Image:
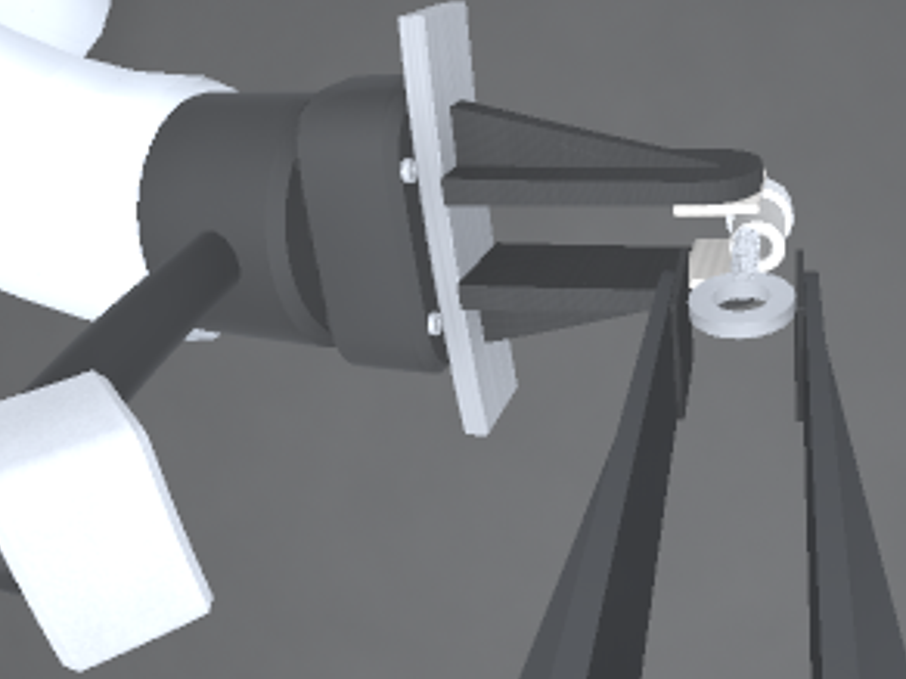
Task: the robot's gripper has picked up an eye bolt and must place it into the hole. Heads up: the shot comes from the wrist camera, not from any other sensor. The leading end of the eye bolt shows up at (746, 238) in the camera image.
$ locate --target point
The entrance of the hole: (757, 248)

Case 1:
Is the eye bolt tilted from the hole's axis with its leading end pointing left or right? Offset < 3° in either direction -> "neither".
neither
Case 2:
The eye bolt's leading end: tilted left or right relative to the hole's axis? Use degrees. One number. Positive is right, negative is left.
0
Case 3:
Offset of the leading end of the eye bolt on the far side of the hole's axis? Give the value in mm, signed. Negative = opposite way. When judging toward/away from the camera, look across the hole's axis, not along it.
-2.2
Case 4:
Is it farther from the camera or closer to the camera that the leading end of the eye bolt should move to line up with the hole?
Farther
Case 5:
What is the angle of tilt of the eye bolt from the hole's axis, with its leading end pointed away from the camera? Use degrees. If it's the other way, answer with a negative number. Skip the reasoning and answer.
-4
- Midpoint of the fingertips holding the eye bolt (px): (742, 304)
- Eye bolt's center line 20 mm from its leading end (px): (743, 288)
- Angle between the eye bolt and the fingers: 3°
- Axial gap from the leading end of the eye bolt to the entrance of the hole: 0.9 mm
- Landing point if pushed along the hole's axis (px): (747, 236)
